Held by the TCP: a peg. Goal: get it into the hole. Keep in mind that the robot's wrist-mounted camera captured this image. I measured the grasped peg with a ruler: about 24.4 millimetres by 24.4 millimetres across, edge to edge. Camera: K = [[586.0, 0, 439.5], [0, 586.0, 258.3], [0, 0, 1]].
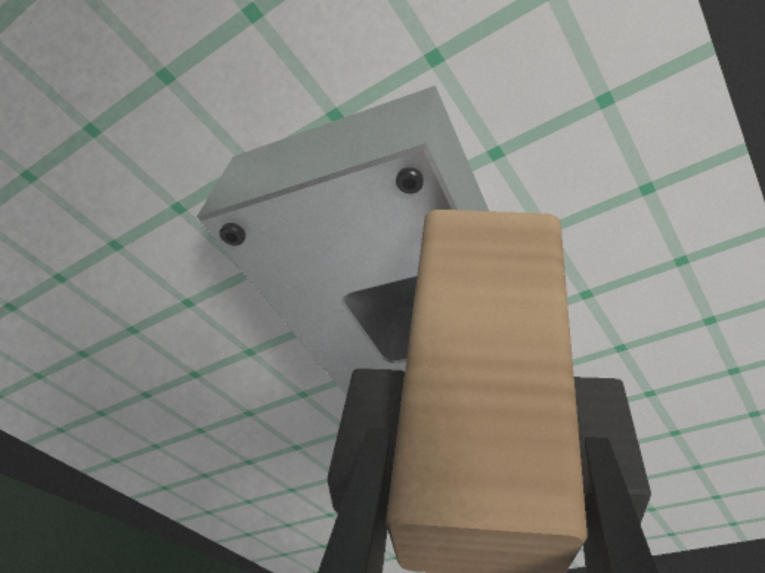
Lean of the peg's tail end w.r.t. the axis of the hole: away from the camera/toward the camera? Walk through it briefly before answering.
If it were straight, the peg would be seen about 42° from end-on
It's seen about 49° from end-on
Its tail end leans 49 - 42 = 7° away from the camera, so its tip points toward the camera
So: away
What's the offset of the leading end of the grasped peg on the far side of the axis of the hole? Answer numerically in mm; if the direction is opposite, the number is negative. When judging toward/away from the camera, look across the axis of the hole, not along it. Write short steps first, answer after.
Tip at [489, 254], hole at [413, 321]
Gap along the axis ≈ 4.6 mm
Pushed straight in, it lands at [489, 239]
Its miss has a component of 87.6 px toward the camera
Scale that way ≈ 3.35 px/mm
Offset = 87.6 / 3.35 = 26.1 mm
So: -26.1
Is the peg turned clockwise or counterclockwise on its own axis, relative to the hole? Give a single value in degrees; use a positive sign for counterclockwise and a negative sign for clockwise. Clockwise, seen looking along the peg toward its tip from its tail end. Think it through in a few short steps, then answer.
Across its tip, its midline runs from [429, 252] to [551, 257]
Matched to the hole, that would run from [434, 266] to [549, 242]
So it's rolled about 21° clockwise
So: -21
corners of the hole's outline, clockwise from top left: [338, 297], [443, 271], [483, 344], [387, 364]
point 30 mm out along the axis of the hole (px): [397, 439]
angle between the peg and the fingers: 13 degrees
